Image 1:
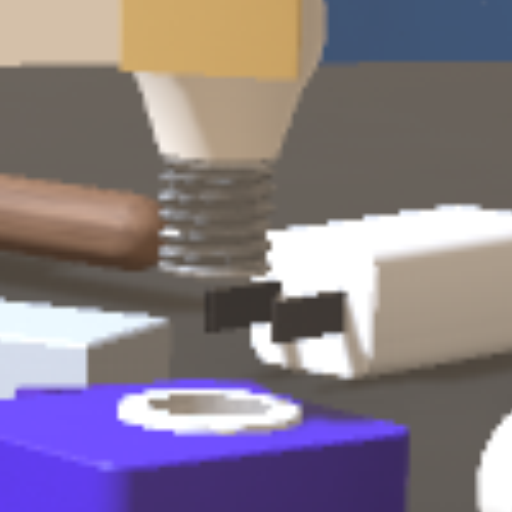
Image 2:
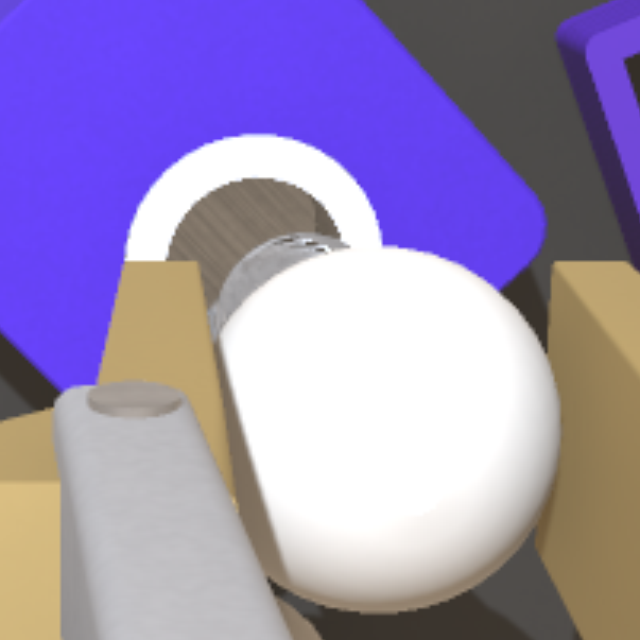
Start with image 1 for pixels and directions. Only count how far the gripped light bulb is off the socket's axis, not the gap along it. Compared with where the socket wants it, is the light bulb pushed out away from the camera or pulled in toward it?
Pushed out
